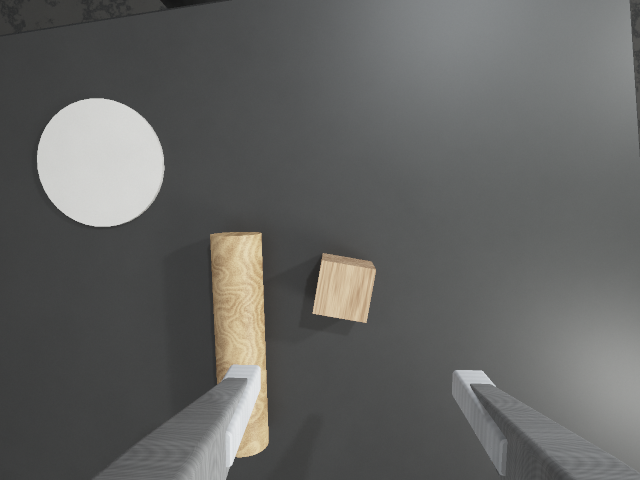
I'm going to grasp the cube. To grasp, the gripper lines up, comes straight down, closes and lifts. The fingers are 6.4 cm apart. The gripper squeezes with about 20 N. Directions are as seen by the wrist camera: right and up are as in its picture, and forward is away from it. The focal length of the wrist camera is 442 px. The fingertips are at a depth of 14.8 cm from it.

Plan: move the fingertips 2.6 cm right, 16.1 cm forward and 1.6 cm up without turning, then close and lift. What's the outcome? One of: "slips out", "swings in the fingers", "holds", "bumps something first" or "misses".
bumps something first

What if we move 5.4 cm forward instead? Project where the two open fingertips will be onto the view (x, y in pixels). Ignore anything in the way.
(276, 341) and (416, 344)
